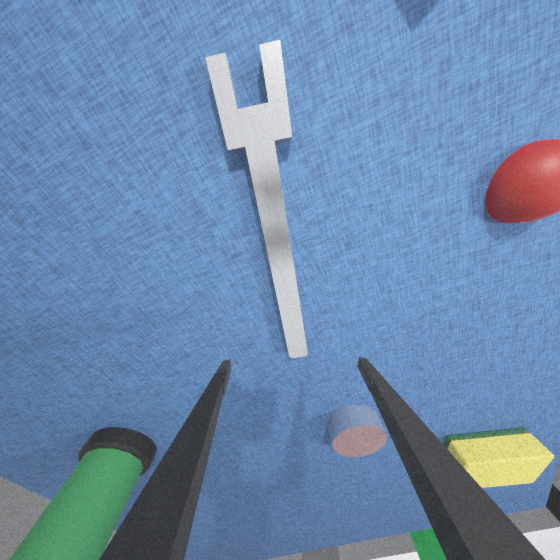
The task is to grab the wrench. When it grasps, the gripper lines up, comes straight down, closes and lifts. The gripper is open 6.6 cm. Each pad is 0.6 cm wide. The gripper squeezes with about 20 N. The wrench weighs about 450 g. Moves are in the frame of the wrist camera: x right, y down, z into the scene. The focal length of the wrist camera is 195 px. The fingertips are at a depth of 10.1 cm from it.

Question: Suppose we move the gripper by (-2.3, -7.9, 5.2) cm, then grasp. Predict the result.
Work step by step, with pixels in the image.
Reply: Open fingertips: (217, 233) and (302, 233)
Their height above the table: 0.8 cm
Way in: clear.
The fingers overlap it by 0.4 cm from their tips.
Width at the pads: 2.0 cm
Once gripped, the pads press on it about 10° from head-on.
Weight: about 450 g
Center of mass: (276, 234), 0.2 cm horizontally from the middle of where it's gripped
The pads can hold that.
Answer: It's held firmly, and lifts cleanly.
